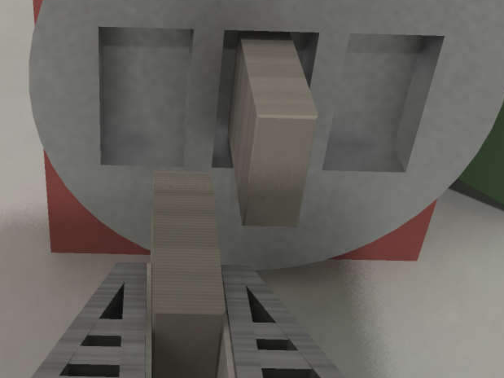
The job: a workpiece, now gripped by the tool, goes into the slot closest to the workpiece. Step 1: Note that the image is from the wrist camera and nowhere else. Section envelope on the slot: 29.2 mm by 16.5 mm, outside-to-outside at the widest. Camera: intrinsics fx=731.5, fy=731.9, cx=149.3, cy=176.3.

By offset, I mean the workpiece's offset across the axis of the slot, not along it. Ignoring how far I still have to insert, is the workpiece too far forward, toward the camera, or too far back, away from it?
It's too far back.
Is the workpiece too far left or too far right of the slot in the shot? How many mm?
Right, 5.9 mm
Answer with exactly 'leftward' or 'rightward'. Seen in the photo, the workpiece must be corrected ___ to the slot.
leftward
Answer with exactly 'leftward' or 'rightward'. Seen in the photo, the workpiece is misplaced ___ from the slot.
rightward
